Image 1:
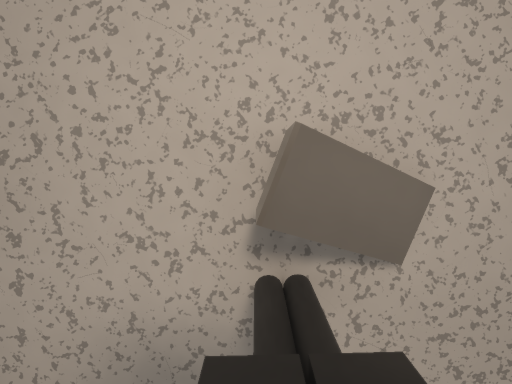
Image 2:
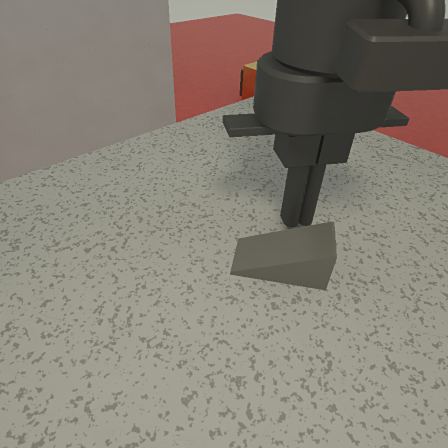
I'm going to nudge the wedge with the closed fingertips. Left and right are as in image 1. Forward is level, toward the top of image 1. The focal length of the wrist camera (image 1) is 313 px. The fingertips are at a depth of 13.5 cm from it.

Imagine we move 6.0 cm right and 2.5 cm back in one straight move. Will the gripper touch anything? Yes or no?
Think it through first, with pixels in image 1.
Path of the gripper's tip: (282, 296) to (418, 351)
Height above the table: 0.6 cm to 0.6 cm
Nothing is in the way.
Answer: No
